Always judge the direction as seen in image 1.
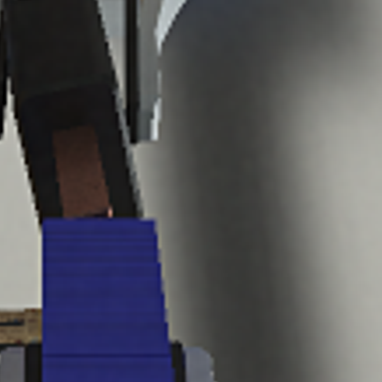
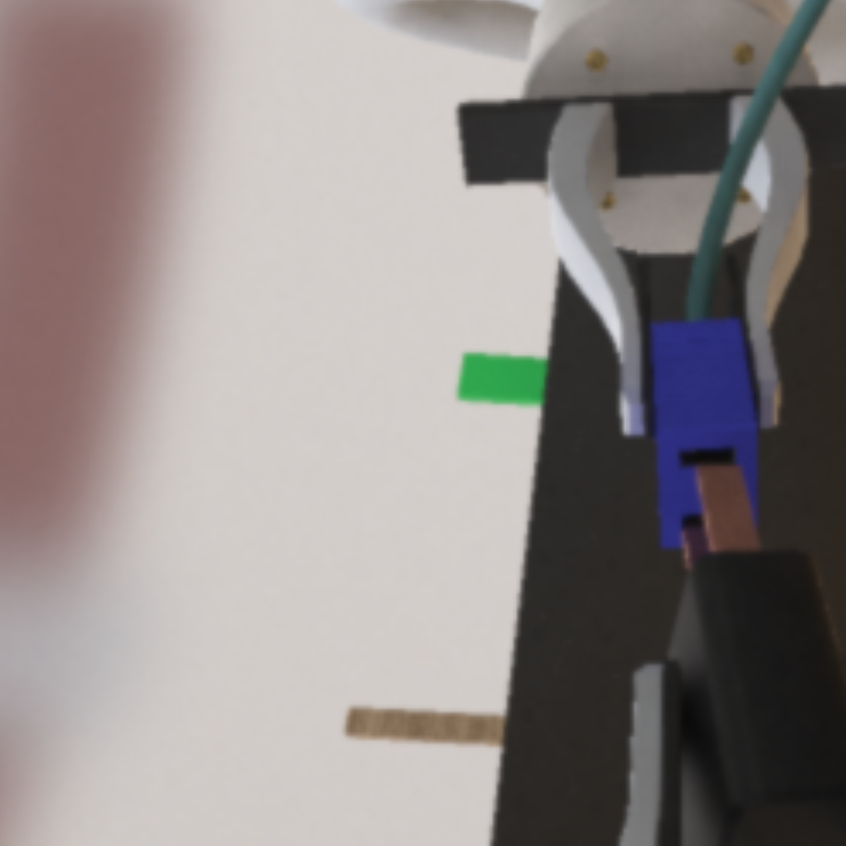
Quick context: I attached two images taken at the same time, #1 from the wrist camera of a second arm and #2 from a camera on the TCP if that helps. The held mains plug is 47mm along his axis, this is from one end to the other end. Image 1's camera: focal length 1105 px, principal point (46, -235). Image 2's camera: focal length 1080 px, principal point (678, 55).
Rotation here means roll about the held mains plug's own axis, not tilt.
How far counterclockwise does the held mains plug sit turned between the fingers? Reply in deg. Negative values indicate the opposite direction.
11

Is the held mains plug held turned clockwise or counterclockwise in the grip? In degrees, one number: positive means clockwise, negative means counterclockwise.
-11
